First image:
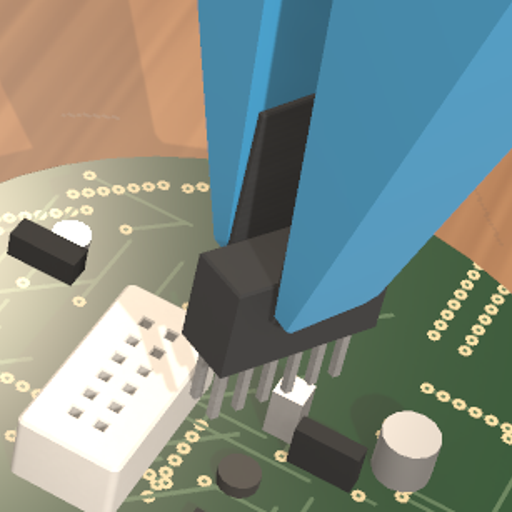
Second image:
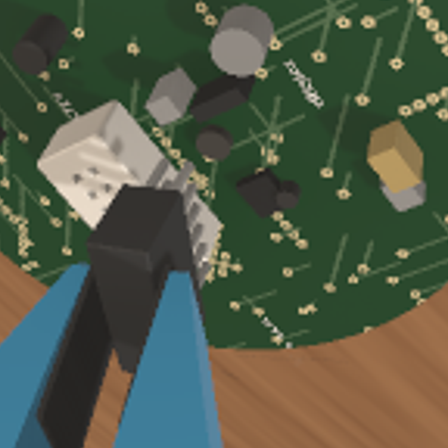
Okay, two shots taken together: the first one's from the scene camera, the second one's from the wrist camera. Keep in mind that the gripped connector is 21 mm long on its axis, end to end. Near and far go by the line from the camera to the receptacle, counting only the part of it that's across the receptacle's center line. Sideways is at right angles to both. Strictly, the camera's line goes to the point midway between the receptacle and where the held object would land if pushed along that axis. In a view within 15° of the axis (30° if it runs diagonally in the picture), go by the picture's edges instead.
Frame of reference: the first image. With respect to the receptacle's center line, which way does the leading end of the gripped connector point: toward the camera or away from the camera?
toward
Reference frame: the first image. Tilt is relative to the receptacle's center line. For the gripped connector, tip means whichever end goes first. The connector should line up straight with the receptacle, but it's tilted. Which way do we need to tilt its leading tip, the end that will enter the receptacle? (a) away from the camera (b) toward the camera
a
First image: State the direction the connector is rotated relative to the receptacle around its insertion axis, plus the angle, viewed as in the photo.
clockwise, 29.6°
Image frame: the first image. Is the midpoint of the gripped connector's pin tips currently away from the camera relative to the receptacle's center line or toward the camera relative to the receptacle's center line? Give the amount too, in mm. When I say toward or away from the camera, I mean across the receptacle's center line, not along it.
toward, 4 mm
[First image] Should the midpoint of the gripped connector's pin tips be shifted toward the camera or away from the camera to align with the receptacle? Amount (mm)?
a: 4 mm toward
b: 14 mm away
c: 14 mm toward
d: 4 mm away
d
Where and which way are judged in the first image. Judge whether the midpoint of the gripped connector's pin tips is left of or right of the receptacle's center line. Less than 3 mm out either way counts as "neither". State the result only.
right
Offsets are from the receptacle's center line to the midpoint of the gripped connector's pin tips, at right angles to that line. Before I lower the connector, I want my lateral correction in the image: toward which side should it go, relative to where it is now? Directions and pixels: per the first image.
The left.
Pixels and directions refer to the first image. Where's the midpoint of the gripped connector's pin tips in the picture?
(265, 384)
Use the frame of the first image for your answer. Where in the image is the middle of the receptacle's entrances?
(124, 372)
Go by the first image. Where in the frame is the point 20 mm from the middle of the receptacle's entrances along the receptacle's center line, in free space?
(148, 257)
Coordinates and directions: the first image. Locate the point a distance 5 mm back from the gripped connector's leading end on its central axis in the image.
(273, 353)
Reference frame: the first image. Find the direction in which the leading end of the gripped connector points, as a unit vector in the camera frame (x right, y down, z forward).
[-0.17, 0.78, 0.60]
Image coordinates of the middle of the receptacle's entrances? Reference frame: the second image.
(121, 216)
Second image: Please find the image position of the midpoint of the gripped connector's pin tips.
(186, 214)
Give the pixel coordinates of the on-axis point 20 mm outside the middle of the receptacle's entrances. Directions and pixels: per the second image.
(78, 309)
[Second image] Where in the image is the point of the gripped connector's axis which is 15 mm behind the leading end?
(149, 285)
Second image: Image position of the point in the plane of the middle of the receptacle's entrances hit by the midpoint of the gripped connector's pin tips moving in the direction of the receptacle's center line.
(201, 176)
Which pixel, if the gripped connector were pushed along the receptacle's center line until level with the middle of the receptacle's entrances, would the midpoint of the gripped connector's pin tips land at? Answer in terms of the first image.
(252, 431)
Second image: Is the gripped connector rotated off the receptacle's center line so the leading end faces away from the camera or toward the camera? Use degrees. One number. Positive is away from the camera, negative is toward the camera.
1.3
